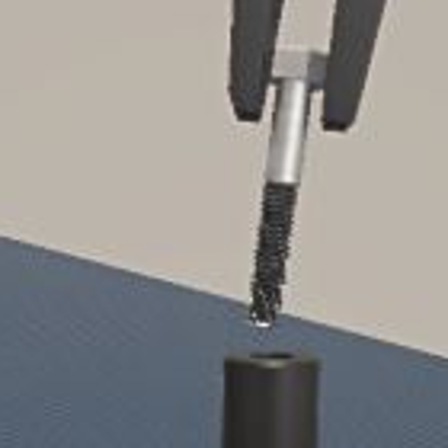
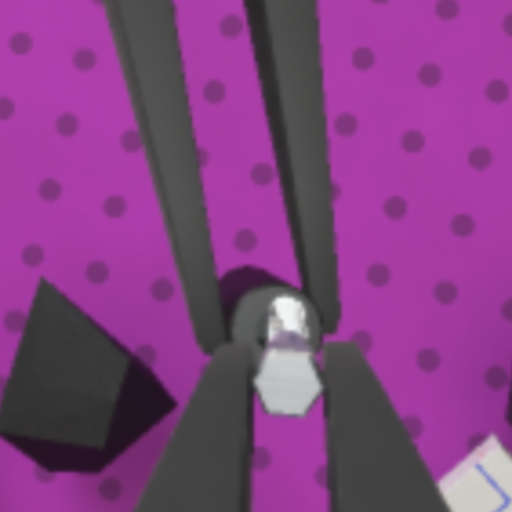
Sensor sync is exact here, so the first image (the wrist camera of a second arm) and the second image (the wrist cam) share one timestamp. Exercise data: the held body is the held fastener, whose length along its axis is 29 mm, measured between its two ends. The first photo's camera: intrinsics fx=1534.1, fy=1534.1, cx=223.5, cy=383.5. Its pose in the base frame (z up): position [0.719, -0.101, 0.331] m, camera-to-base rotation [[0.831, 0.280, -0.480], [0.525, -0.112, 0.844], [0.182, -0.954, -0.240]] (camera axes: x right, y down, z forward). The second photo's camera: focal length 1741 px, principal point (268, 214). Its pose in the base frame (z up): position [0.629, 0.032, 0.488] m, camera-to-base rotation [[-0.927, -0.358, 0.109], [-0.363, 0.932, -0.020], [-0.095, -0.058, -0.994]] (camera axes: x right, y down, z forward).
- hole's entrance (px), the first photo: (271, 355)
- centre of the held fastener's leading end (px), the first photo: (262, 327)
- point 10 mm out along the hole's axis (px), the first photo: (274, 261)
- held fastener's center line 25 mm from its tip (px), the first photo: (294, 90)
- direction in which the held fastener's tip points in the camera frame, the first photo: [-0.13, 0.99, 0.00]
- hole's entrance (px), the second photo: (277, 330)
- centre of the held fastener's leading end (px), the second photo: (286, 314)
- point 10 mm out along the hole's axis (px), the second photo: (284, 338)
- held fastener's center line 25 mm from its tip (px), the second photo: (288, 373)
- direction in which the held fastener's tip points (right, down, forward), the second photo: [0.01, -0.17, 0.99]
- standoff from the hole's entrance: 3.2 mm
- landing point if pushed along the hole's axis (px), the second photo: (284, 312)
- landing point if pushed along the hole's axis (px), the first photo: (261, 357)
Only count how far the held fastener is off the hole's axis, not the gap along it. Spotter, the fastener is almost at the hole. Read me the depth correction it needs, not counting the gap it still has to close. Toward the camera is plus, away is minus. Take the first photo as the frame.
-1.9 mm
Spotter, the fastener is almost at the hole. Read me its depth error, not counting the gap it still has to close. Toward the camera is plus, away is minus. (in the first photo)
+1.9 mm
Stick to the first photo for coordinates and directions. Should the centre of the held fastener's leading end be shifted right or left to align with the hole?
right
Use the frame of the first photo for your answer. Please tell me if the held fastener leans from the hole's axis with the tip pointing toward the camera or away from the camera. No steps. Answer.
toward
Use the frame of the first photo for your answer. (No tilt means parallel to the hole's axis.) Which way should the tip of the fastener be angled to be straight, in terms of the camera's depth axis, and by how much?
Away from the camera, 8°
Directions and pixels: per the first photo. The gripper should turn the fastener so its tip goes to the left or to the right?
So the tip goes to the right.
